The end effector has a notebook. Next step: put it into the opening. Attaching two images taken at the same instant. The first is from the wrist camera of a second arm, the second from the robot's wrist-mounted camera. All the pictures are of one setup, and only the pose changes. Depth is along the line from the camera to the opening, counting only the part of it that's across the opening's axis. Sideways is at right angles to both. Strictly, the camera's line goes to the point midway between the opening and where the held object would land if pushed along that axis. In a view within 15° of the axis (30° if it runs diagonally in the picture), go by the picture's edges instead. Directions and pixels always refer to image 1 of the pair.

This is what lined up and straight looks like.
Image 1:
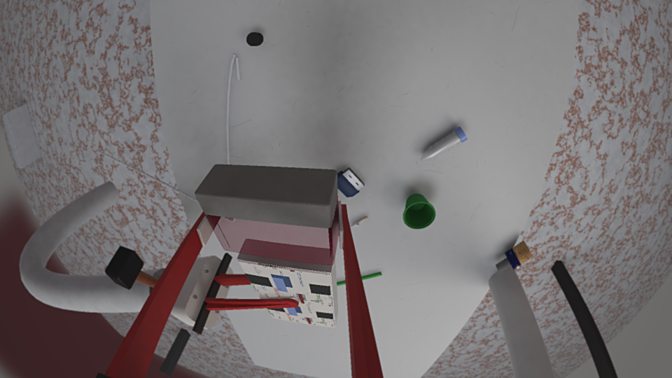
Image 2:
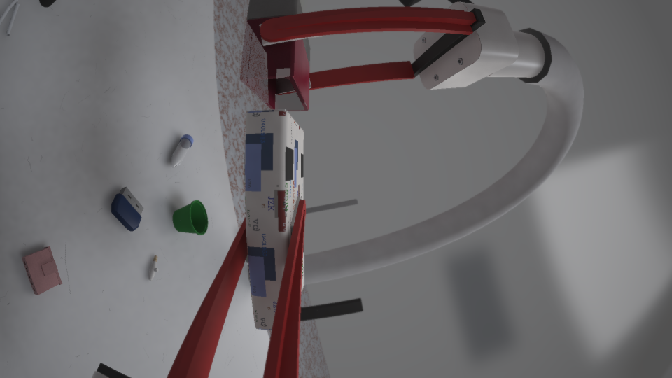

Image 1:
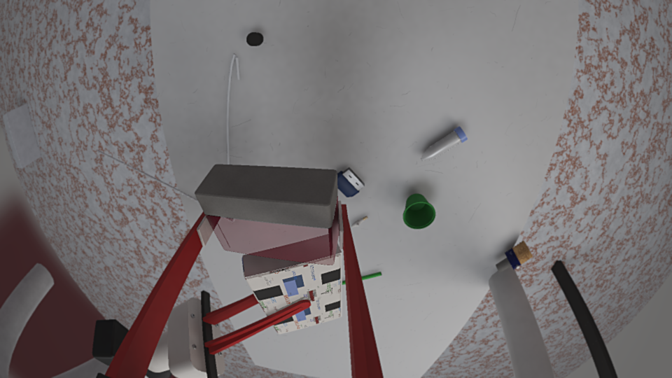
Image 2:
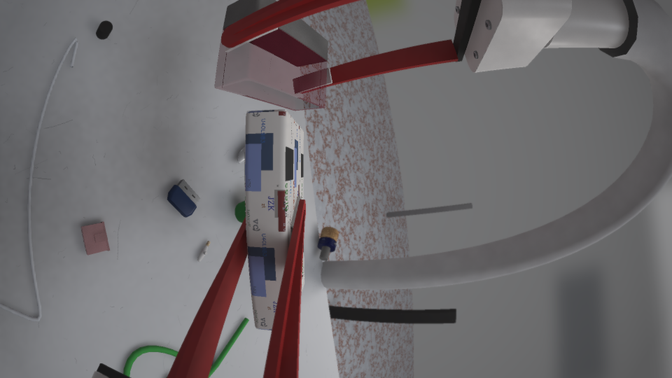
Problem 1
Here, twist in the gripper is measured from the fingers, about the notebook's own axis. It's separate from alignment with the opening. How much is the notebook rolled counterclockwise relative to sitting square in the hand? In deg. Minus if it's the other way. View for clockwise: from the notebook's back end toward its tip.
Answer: 0

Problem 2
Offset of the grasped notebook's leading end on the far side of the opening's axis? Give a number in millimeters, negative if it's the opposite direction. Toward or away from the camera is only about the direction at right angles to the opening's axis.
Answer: -2.2
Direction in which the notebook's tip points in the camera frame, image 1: [-0.03, -0.78, -0.63]

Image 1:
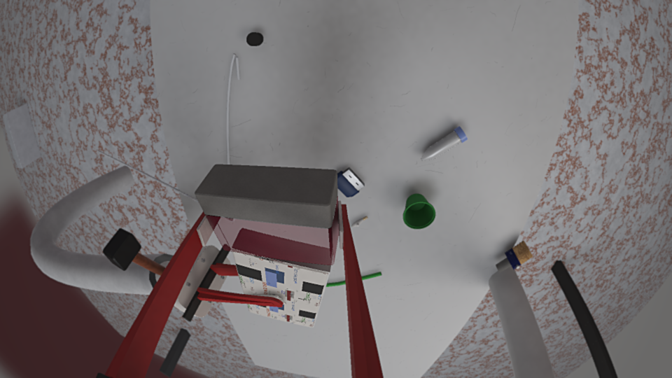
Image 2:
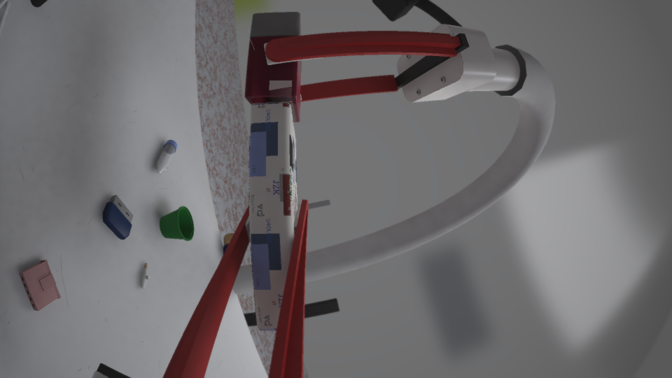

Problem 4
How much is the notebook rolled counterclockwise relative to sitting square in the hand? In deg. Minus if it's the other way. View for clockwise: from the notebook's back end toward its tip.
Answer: -6

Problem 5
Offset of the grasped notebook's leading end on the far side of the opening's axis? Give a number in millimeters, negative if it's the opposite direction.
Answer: 0.0
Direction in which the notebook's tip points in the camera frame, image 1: [0.15, -0.75, -0.64]

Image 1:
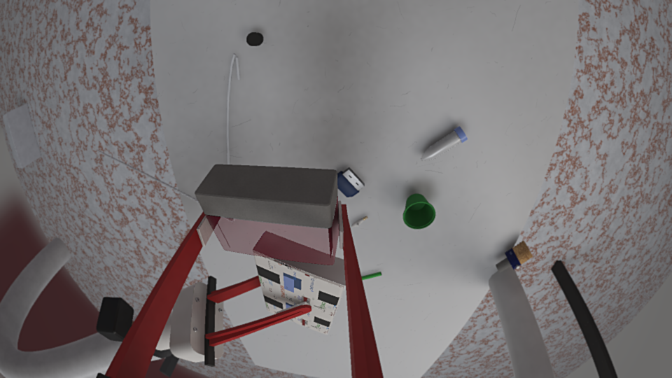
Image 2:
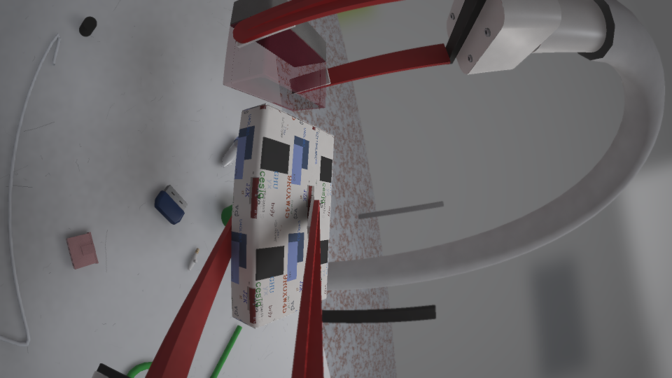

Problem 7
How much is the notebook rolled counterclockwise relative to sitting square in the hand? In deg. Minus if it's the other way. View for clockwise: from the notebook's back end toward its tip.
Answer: 31

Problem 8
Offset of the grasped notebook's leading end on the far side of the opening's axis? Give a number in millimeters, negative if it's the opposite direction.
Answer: -6.2
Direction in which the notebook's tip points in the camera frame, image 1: [0.11, -0.74, -0.66]
